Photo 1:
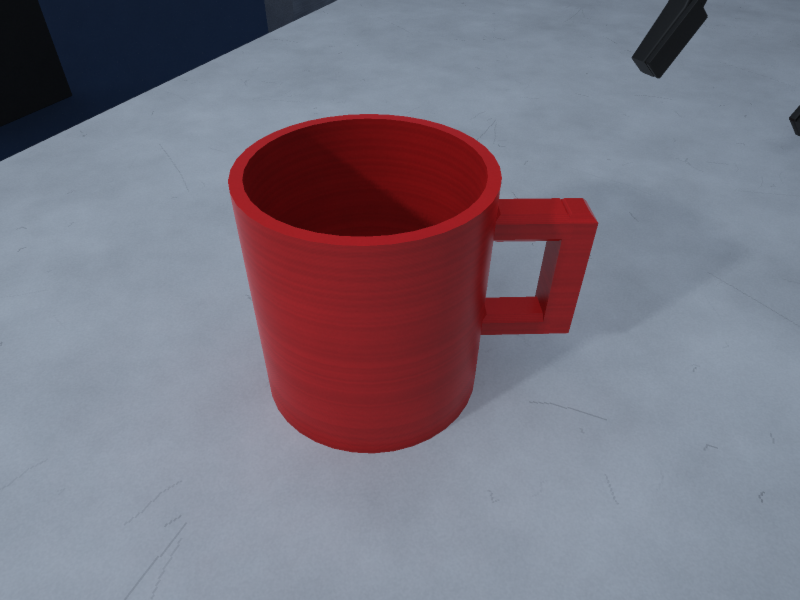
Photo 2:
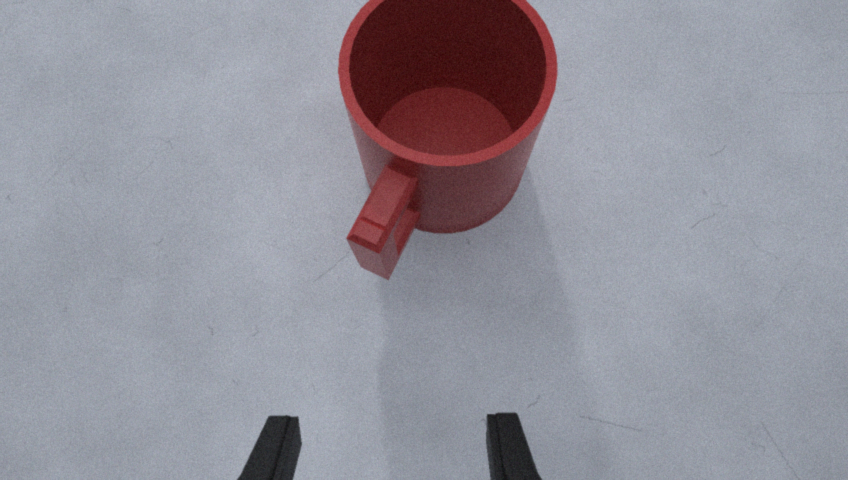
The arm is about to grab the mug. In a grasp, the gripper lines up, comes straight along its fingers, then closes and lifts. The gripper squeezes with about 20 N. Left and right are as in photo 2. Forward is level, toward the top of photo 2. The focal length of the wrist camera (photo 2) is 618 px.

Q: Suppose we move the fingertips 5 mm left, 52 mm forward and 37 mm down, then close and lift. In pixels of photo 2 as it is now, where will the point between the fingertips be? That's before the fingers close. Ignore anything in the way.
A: (387, 267)

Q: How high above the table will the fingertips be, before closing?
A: 43 mm

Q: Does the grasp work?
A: No.

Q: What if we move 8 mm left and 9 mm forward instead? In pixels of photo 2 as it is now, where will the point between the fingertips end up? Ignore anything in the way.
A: (365, 392)

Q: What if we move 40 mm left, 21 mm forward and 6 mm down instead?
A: (254, 350)

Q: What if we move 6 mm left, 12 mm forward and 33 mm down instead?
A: (380, 384)
